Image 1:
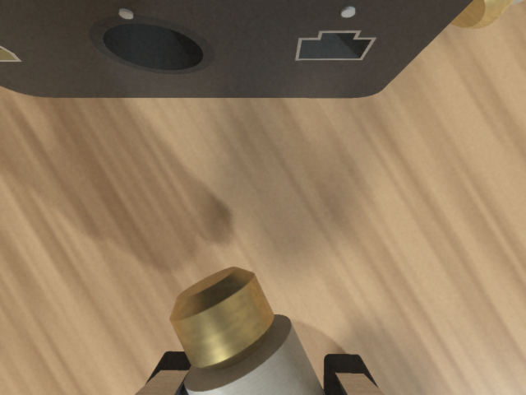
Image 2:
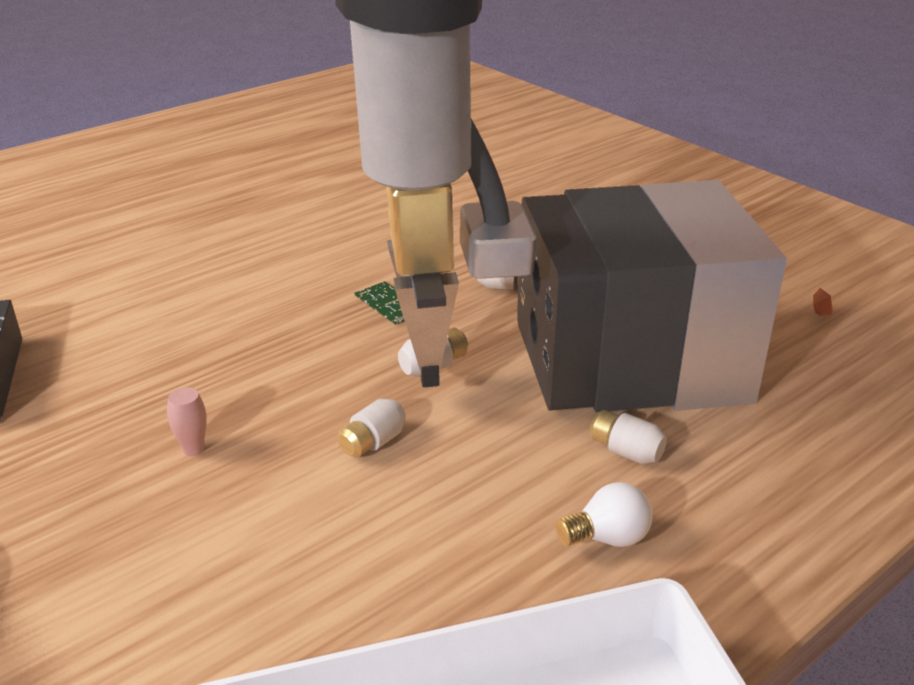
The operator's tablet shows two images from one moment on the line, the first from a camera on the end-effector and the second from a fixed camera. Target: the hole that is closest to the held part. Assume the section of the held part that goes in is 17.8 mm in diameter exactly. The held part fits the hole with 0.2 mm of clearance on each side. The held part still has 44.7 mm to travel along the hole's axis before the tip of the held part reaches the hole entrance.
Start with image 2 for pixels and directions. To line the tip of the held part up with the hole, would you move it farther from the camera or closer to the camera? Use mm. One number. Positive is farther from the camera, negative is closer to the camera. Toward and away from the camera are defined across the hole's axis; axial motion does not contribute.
9.4
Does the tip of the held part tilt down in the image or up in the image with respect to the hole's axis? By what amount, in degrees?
Up, 14°
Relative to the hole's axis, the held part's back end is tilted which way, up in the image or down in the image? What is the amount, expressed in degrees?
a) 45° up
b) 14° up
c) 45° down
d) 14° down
d
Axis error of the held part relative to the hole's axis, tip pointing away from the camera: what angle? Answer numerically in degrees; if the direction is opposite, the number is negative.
22
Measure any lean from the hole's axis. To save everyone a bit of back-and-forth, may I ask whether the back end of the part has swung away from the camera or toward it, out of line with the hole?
Toward
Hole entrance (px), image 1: (155, 50)
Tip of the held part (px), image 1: (207, 281)
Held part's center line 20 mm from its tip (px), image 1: (251, 375)
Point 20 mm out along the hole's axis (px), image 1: (155, 153)
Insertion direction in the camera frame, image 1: [0.01, -1.00, -0.02]
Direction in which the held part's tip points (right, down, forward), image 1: [-0.43, -0.90, 0.00]
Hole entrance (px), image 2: (533, 326)
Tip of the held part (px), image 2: (462, 340)
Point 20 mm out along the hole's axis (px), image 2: (500, 328)
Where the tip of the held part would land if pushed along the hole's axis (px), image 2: (537, 334)
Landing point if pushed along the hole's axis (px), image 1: (209, 47)
